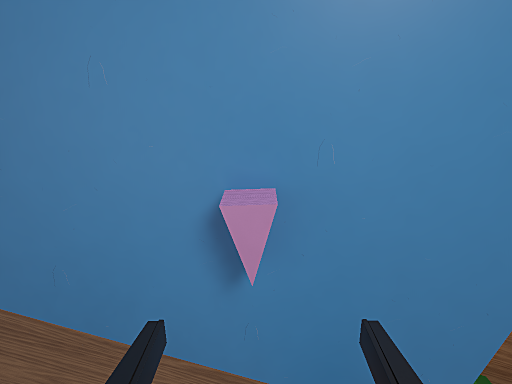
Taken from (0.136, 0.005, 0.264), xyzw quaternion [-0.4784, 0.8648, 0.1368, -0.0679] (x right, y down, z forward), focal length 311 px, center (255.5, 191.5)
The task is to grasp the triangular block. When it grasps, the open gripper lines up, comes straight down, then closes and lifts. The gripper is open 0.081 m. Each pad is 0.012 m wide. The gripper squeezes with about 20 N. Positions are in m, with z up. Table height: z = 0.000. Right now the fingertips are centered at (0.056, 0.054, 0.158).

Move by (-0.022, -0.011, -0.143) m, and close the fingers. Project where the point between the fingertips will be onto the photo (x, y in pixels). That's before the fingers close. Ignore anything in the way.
(285, 223)

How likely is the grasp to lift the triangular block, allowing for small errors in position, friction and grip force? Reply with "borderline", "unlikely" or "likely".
unlikely

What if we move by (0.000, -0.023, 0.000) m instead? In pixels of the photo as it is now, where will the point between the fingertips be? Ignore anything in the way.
(310, 306)

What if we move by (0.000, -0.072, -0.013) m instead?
(409, 234)

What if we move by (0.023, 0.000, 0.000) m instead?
(231, 290)

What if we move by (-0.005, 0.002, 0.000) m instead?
(264, 341)
